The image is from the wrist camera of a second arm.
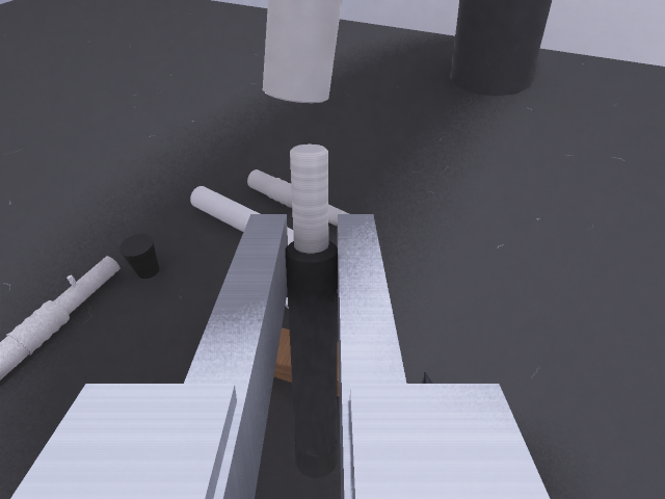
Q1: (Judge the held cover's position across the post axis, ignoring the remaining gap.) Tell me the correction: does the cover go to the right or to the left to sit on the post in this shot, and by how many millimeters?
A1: To the right, 2.5 millimeters

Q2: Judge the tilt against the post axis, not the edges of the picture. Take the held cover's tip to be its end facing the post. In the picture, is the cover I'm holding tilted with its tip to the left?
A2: Yes

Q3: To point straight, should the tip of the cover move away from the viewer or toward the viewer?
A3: toward

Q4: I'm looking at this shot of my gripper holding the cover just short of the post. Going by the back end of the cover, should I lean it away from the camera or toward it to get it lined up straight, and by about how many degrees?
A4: Away from the camera, 3°

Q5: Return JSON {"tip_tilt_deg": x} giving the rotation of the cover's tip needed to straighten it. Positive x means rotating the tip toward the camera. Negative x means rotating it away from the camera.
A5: {"tip_tilt_deg": 3}

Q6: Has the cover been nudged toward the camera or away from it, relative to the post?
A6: Away from it

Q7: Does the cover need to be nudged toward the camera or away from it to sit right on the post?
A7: Toward it
